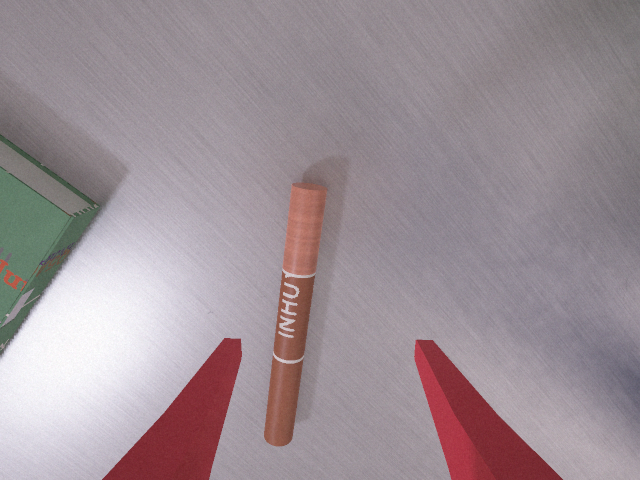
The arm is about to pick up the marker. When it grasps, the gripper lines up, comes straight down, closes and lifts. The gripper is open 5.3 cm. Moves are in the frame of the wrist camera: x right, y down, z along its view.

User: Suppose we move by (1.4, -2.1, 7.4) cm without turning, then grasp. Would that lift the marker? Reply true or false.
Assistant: false
